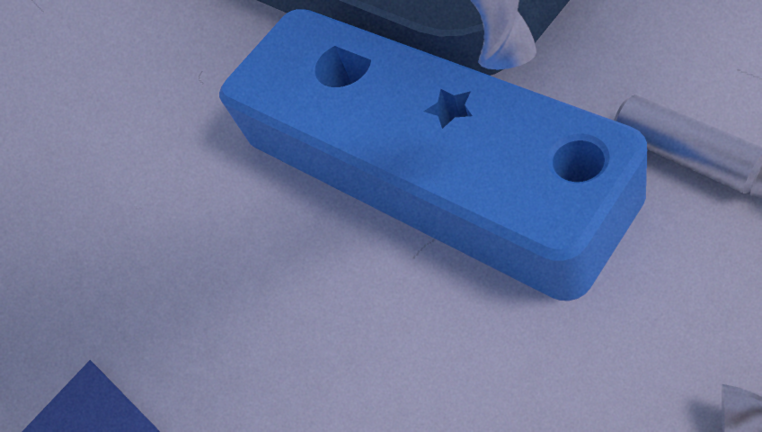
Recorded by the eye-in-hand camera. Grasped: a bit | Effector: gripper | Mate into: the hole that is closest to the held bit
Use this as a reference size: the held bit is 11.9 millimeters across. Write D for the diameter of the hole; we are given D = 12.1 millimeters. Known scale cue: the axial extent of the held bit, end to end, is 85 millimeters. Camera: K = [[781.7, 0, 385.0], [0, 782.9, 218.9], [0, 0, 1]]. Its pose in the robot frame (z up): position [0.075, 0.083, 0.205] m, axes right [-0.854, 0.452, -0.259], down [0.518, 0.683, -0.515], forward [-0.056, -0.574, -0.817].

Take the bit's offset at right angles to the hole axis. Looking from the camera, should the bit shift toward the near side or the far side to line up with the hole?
Near side

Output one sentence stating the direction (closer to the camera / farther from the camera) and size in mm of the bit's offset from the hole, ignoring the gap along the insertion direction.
The bit is 3.0 mm farther from the camera.

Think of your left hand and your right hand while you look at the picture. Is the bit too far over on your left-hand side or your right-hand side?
It's too far over on the left-hand side.

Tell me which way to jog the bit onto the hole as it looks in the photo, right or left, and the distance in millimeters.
Right, 12.0 millimeters

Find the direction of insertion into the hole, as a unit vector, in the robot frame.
[0.00, 0.00, -1.00]

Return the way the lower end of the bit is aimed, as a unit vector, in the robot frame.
[-0.14, -0.21, -0.97]

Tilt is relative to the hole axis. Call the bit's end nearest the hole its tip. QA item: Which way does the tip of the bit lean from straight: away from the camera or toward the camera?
The tip leans 15° away from the camera.

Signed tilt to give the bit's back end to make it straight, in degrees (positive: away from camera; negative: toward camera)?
+15°

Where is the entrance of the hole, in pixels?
(578, 158)

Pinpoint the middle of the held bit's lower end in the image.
(507, 57)

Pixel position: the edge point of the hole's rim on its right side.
(604, 154)

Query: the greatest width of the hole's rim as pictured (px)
52 px

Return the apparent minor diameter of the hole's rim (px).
41 px

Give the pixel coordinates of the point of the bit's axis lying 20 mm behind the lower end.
(492, 5)

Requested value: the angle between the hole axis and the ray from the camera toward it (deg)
36°
